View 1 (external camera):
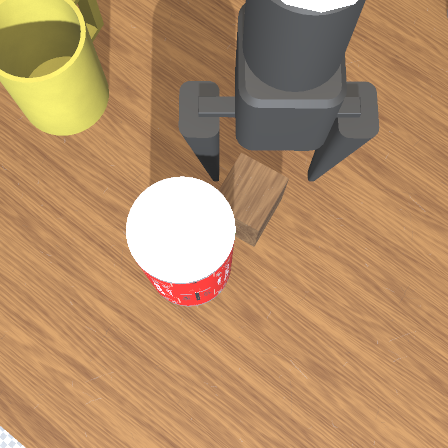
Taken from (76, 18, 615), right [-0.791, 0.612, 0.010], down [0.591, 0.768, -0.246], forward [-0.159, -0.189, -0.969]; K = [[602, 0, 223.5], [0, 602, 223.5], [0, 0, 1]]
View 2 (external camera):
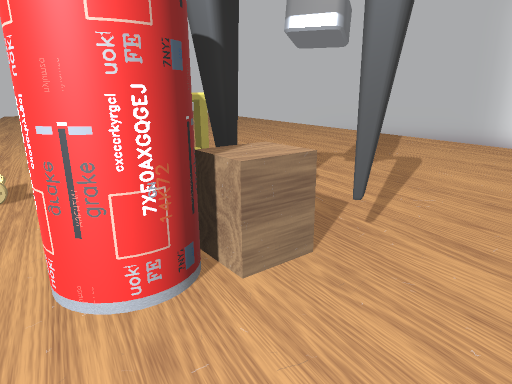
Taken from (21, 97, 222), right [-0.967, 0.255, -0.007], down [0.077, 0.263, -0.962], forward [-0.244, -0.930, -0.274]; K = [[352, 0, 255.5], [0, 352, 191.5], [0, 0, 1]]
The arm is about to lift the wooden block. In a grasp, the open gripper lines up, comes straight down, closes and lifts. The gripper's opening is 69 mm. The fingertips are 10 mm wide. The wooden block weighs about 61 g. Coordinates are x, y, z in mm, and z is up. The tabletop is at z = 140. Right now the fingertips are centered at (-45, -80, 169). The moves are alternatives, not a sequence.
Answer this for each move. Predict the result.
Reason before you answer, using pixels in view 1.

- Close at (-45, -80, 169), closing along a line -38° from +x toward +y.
Open fingertips: (219, 175) and (307, 176)
Their height above the table: 29 mm
Way in: clear.
The fingers overlap it by 25 mm from their tips.
They meet a corner or a slope.
That's too steep for friction to hold.
Answer: It slips out as the fingers close.

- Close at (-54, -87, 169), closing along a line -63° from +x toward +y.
Open fingertips: (227, 144) and (307, 180)
Their height above the table: 29 mm
Way in: clear.
Between the pads: nothing. They close 6 mm to the side of it.
Answer: The fingers miss it, and close on air.

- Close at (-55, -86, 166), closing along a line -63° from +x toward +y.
Open fingertips: (229, 146) and (308, 182)
Their height above the table: 26 mm
Way in: clear.
Between the pads: nothing. They close 6 mm to the side of it.
Answer: The fingers miss it, and close on air.
